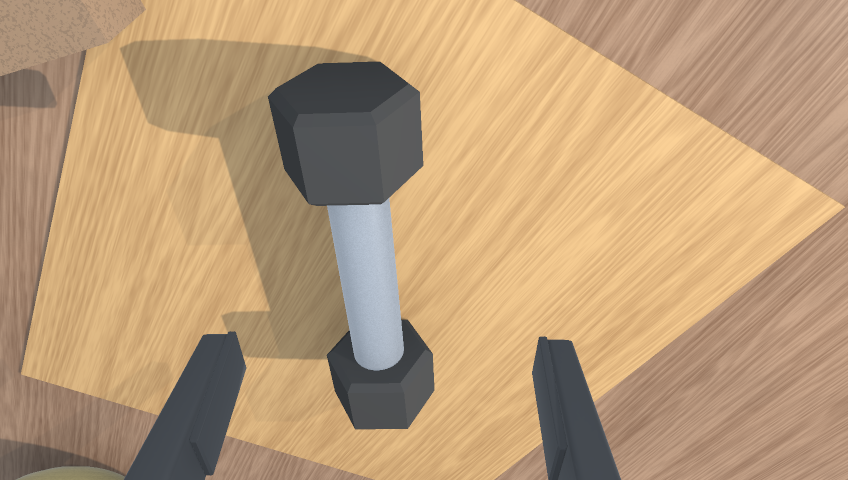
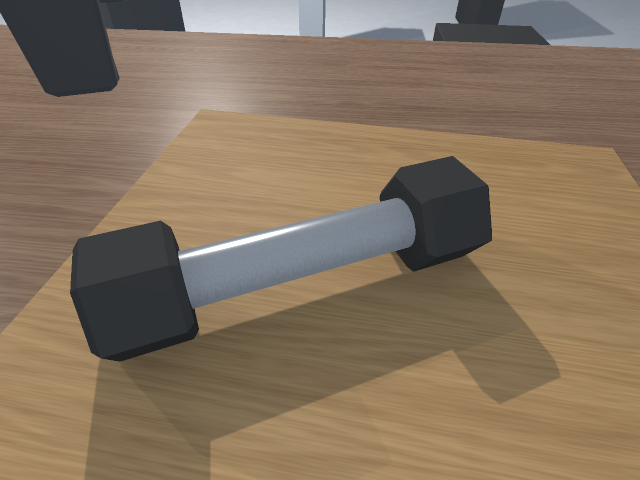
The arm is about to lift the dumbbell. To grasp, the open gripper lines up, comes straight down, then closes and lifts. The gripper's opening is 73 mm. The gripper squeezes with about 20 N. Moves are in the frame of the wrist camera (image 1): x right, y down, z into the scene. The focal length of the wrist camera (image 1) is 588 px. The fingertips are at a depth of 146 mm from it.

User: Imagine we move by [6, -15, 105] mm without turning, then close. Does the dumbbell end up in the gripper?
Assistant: Yes.

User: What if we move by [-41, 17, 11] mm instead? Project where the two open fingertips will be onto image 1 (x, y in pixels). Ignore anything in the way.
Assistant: [101, 405] and [372, 410]

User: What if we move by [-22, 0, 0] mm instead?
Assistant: [155, 349] and [448, 354]

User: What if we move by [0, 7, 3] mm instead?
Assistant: [246, 373] and [532, 378]

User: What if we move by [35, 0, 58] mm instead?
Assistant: [393, 318] and [604, 321]

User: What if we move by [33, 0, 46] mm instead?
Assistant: [385, 322] and [608, 326]

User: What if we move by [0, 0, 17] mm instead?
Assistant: [260, 337] and [523, 342]

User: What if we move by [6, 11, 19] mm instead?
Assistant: [284, 375] and [544, 379]

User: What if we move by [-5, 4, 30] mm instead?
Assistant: [256, 345] and [500, 349]
